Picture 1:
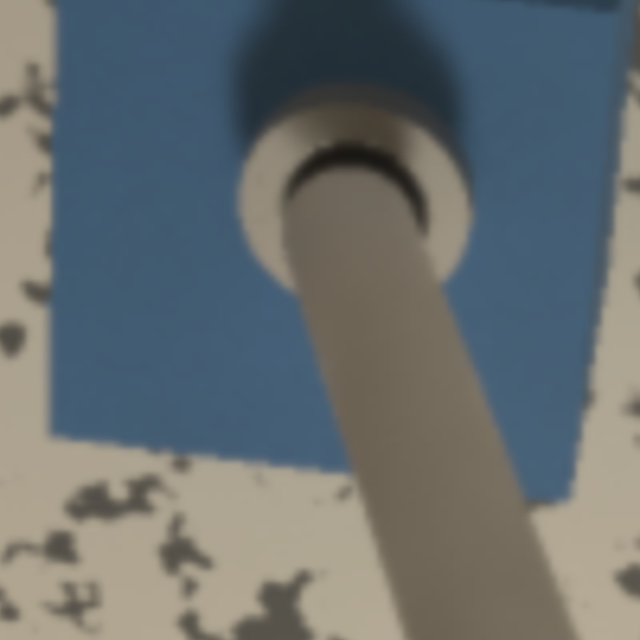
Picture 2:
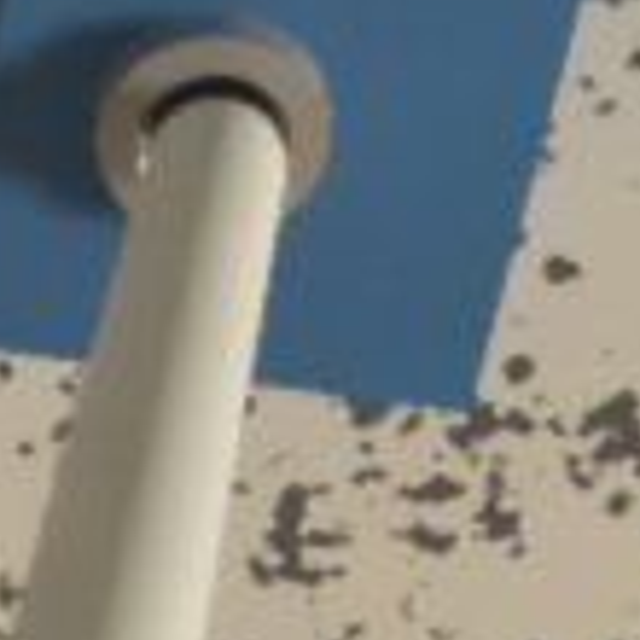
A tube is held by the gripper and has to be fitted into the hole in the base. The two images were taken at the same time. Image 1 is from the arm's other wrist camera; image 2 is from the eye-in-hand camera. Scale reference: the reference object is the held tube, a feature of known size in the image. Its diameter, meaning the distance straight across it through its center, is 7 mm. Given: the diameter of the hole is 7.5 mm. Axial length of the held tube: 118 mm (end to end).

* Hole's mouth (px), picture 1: [354, 210]
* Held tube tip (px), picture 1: [348, 233]
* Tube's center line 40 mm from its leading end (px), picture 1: [451, 528]
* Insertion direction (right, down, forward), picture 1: [0.02, -0.62, 0.79]
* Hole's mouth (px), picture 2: [213, 140]
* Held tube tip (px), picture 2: [217, 165]
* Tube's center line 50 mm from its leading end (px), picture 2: [135, 514]
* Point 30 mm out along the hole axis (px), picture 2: [247, 473]
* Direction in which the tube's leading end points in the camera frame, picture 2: [0.13, -0.35, 0.93]
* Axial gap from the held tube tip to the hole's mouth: 2.5 mm
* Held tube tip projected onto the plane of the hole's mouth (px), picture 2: [214, 140]
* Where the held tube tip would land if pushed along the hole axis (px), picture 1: [354, 211]

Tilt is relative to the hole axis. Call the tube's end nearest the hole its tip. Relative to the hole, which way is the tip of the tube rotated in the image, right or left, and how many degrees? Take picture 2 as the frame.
Right, 5 degrees

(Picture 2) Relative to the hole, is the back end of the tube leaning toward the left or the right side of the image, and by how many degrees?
Toward the left side, 5 degrees

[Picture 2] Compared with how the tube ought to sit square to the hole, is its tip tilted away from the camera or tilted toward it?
Away from the camera
